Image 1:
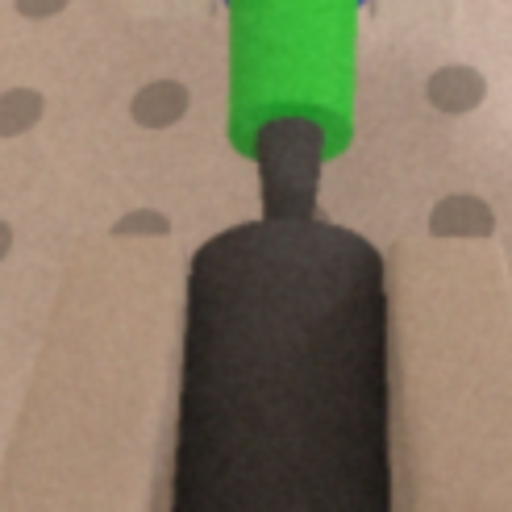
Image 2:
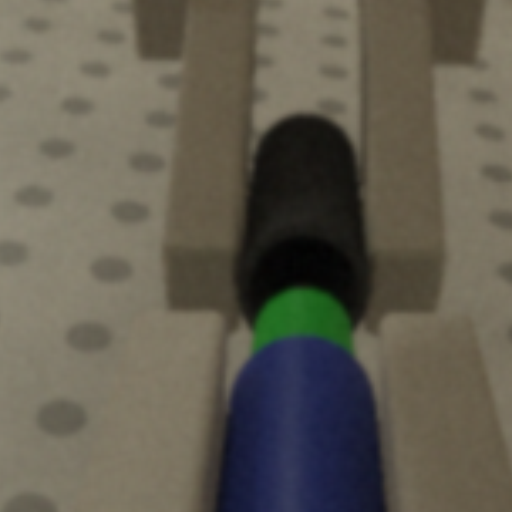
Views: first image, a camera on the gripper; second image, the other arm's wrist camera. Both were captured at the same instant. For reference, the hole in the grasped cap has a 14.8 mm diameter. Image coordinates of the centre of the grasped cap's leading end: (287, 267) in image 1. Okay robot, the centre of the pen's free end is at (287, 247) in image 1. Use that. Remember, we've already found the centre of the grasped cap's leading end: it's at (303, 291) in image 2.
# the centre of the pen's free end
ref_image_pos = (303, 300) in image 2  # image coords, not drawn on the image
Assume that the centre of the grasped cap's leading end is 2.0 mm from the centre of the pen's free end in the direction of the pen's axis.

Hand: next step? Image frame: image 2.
It's lined up and straight, so slide it straight on.
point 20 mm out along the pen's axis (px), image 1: (281, 492)
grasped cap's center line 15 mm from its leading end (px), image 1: (283, 448)
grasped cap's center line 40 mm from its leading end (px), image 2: (304, 178)
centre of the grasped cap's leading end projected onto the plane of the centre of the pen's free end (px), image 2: (303, 297)
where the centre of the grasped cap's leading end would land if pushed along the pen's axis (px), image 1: (288, 245)
